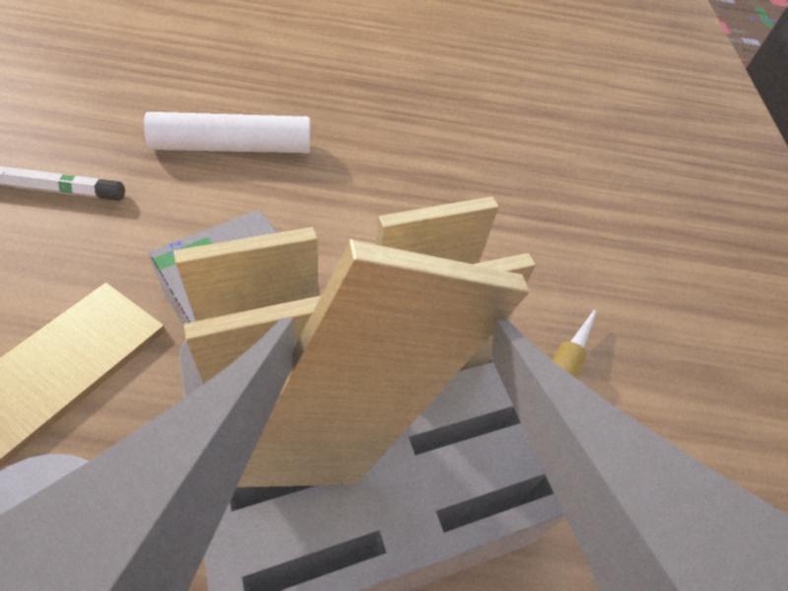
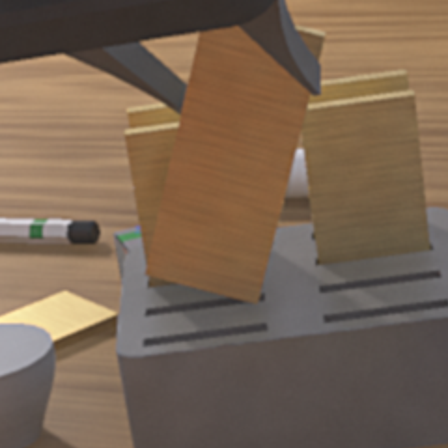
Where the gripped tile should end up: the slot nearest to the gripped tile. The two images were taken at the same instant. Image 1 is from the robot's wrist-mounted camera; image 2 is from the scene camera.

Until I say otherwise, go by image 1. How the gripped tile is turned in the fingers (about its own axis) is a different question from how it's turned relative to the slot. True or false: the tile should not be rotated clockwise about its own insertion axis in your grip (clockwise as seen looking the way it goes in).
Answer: False
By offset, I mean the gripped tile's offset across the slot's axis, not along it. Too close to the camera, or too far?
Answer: Too close.
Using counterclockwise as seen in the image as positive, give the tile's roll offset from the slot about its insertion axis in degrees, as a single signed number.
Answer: -8.6
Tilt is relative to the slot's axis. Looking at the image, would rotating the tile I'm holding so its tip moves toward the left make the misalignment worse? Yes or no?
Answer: Yes
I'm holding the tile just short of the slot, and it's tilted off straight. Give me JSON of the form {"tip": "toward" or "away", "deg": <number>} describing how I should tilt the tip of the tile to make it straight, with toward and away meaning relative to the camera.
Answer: {"tip": "away", "deg": 3.0}
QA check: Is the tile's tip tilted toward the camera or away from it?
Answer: The tip is tilted 3.0° toward the camera.
